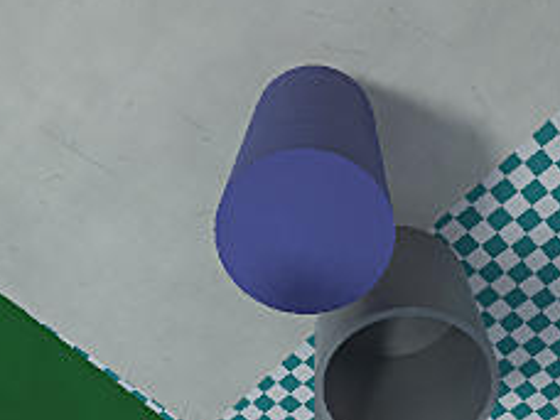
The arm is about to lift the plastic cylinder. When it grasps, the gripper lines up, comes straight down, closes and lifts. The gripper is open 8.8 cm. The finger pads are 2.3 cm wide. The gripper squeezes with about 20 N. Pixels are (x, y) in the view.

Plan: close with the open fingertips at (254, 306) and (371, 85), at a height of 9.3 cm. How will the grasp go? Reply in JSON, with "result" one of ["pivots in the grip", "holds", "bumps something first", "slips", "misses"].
{"result": "holds"}
